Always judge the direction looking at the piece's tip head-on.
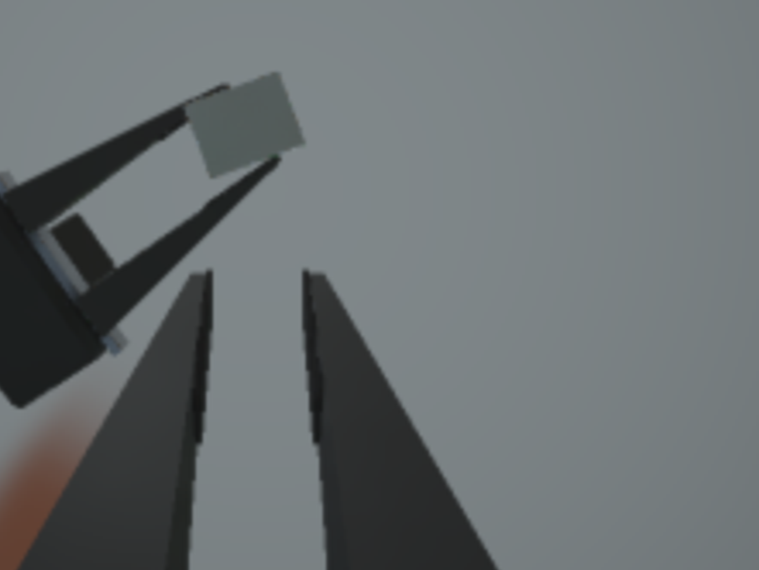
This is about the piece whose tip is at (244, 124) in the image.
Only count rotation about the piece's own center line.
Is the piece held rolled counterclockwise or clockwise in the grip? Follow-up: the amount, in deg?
15° clockwise

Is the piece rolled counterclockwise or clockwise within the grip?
clockwise
